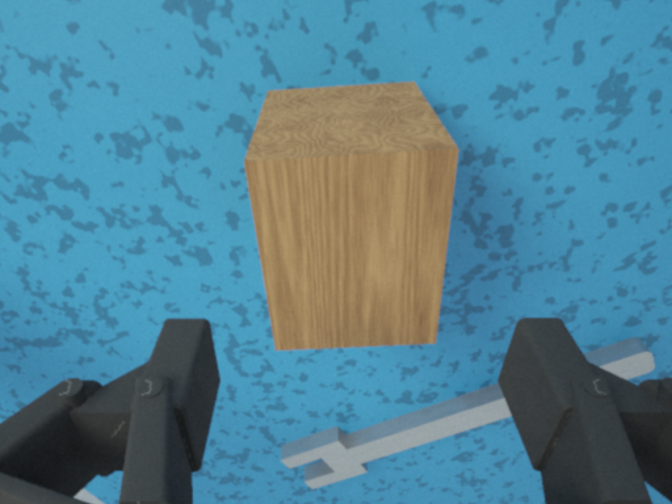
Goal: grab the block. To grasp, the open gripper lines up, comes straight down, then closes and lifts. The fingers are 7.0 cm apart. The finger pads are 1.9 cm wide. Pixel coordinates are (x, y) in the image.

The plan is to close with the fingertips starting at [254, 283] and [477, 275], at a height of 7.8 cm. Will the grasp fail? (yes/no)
yes
